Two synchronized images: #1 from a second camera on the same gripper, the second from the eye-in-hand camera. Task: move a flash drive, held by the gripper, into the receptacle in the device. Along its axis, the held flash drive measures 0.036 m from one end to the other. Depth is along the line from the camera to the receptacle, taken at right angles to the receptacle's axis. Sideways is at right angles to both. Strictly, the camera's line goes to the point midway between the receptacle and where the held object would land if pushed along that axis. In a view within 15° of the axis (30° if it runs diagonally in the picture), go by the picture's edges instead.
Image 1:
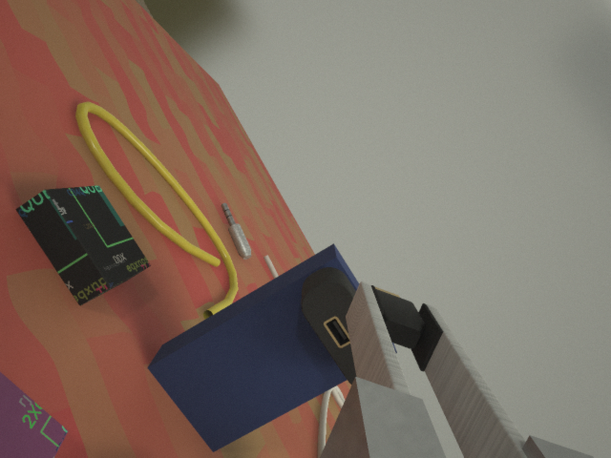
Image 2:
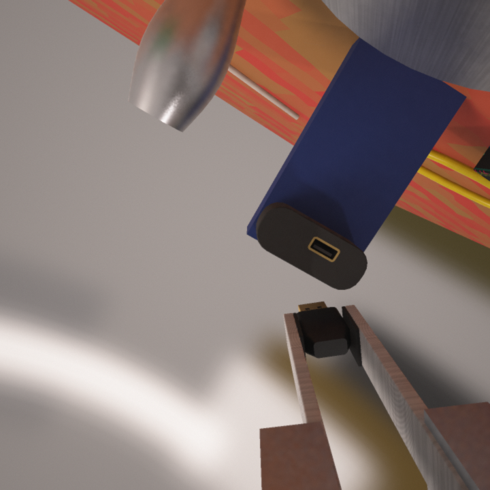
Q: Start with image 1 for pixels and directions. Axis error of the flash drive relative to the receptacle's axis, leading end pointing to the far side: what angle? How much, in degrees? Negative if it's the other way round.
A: 3
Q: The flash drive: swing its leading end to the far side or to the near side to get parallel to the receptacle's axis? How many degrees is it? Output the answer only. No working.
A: Near side, 3 degrees
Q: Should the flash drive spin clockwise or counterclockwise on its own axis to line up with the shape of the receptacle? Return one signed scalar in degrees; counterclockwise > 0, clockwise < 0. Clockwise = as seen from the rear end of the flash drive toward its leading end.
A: -38
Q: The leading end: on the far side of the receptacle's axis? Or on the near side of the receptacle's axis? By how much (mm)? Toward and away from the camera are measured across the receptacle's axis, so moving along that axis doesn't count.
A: Near side, 14.6 mm
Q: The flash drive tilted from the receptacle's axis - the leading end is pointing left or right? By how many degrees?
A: 0 degrees
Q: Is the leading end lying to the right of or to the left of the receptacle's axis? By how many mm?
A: Right, 21.9 mm
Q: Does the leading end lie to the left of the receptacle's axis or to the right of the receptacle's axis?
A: Right
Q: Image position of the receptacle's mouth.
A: [337, 332]
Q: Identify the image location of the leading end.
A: [383, 295]
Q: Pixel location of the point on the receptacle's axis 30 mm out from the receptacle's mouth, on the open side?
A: [343, 372]
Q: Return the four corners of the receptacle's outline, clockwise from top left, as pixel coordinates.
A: [325, 323], [335, 318], [350, 340], [340, 346]
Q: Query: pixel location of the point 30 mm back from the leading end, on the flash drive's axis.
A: [396, 326]
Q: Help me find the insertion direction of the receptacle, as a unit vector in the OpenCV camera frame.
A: [0.01, -0.22, 0.97]
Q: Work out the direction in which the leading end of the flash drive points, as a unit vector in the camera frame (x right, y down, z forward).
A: [0.03, -0.18, 0.98]
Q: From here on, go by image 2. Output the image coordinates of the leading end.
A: [311, 307]
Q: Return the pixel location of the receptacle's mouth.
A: [324, 249]
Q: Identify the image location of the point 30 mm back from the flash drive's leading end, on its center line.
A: [326, 340]
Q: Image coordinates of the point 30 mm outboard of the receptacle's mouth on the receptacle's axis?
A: [339, 267]
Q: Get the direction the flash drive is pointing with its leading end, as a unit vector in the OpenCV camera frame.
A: [-0.03, -0.26, 0.97]
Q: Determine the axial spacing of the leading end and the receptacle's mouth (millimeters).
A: 6.7 mm
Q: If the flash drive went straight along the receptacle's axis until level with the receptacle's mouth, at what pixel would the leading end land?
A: [309, 301]
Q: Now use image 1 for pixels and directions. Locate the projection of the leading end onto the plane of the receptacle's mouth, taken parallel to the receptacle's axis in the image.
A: [380, 288]
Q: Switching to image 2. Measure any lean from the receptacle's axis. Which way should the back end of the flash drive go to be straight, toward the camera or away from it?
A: Toward the camera, by 3°.
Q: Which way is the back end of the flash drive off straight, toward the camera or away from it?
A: Away from the camera, by 3°.
